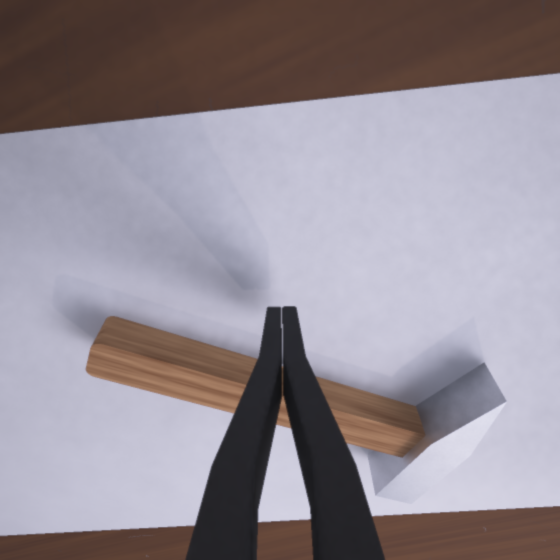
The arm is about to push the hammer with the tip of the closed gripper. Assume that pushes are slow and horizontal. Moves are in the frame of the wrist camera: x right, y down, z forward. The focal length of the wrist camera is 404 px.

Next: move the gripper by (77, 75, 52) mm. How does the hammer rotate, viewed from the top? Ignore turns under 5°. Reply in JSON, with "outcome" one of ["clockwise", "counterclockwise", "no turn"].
{"outcome": "counterclockwise"}
